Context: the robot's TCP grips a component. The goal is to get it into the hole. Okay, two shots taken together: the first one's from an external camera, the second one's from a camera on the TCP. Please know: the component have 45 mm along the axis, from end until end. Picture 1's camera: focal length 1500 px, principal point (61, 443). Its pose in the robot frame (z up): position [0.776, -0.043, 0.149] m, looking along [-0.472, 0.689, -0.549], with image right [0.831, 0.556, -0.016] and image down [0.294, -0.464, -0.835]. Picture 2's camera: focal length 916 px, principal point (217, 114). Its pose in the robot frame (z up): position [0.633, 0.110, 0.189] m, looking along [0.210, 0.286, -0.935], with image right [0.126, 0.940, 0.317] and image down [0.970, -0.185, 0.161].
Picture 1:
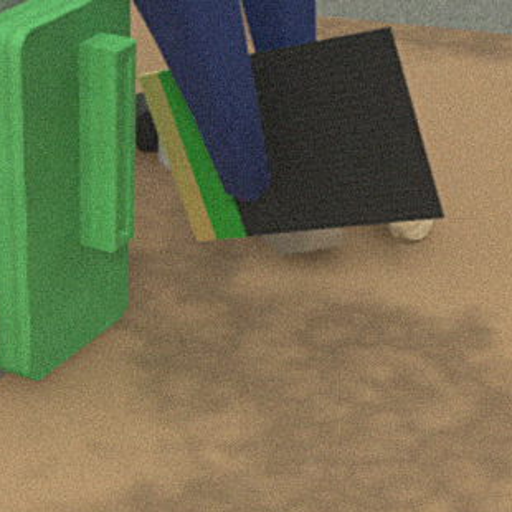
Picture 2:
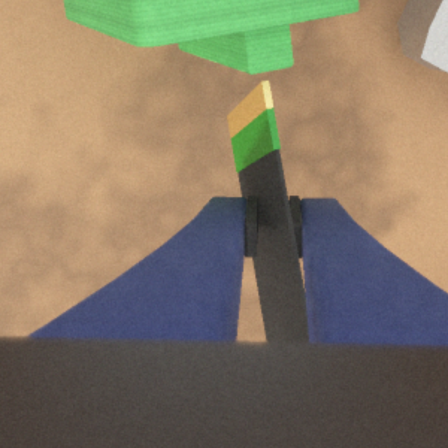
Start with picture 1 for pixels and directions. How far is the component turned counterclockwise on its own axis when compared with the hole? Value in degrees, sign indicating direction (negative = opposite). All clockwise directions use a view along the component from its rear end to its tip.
+6

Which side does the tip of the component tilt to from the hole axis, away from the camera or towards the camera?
Away

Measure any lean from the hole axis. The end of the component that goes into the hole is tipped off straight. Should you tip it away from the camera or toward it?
toward

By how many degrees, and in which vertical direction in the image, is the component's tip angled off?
16° down

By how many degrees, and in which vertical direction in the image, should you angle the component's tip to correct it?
16° up

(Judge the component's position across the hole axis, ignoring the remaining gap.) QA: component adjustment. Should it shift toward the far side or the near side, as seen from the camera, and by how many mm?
Near side, 2.2 mm

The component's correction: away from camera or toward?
Toward the camera.

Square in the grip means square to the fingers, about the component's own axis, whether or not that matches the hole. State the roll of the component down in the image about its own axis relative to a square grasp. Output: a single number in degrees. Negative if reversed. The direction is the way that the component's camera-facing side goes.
-13
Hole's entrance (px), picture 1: (125, 149)
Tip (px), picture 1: (169, 159)
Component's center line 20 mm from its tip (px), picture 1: (271, 145)
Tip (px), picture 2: (245, 100)
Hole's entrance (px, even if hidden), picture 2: (230, 58)
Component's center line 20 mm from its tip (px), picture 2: (267, 224)
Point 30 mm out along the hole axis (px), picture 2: (253, 238)
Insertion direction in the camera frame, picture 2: [-0.13, -0.97, -0.21]
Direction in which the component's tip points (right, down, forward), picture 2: [-0.16, -0.98, 0.15]
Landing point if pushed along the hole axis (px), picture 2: (240, 55)
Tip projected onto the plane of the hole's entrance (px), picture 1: (131, 150)

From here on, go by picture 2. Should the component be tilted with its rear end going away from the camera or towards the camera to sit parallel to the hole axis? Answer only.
Away
